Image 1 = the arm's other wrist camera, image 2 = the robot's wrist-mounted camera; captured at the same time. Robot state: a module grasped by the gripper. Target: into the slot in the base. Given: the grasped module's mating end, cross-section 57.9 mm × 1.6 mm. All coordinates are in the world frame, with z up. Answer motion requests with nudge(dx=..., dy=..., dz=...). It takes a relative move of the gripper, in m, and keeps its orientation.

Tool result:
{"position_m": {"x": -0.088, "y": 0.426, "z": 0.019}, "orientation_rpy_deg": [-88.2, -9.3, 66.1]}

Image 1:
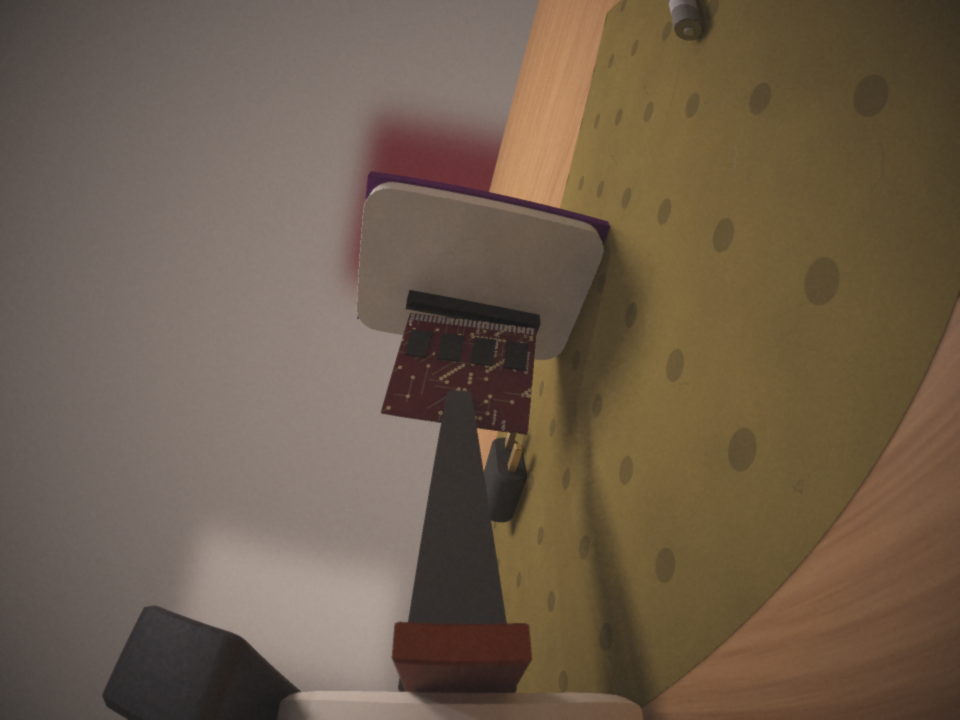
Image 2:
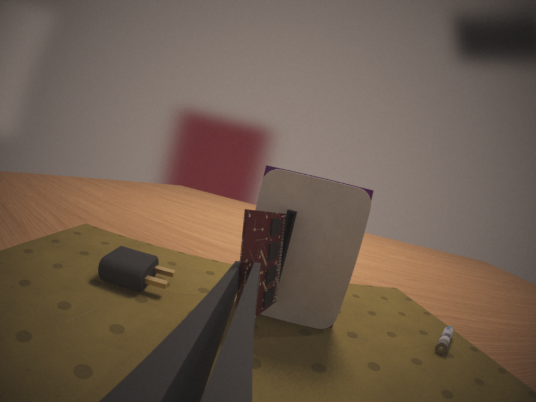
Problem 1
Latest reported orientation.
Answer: [-88.2, -9.3, 66.1]
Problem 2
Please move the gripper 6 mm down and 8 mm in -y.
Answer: nudge(dx=0.000, dy=-0.008, dz=-0.006)
